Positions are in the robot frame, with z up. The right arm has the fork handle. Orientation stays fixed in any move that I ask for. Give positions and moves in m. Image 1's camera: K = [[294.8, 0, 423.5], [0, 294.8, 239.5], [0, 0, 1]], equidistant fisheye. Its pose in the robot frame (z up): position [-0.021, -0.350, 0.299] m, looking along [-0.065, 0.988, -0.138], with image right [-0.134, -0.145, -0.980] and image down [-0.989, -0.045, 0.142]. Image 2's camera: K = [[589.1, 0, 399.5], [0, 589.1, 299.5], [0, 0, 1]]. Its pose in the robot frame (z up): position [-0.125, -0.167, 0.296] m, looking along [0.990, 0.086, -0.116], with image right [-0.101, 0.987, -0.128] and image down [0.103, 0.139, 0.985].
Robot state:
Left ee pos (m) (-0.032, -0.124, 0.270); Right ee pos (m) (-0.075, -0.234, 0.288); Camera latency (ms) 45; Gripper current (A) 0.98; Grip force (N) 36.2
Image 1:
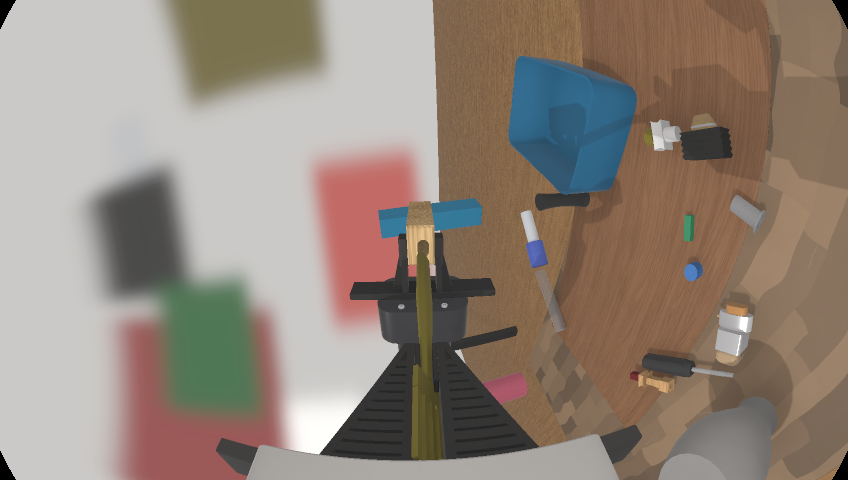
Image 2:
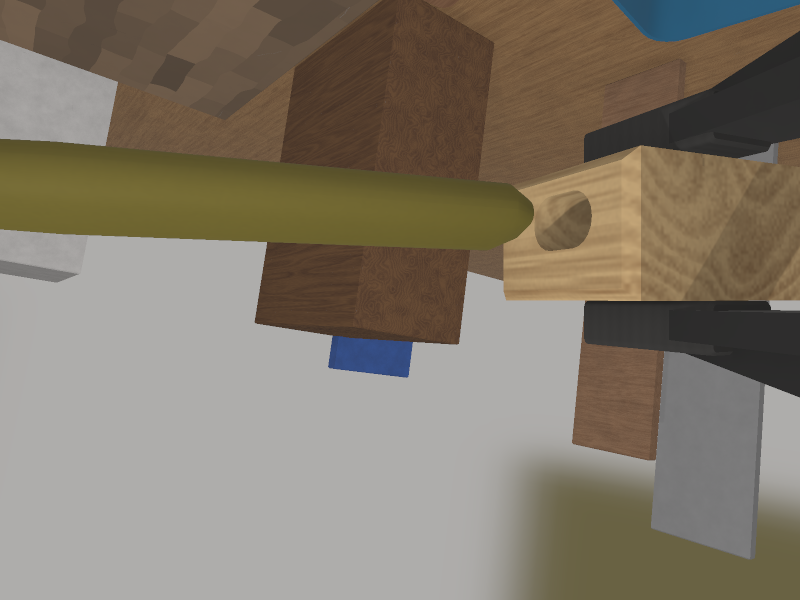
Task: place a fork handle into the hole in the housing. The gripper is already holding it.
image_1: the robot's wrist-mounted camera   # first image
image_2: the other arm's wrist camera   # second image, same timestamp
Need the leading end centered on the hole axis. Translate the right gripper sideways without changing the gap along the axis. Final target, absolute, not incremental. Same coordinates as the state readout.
(-0.072, -0.235, 0.287)
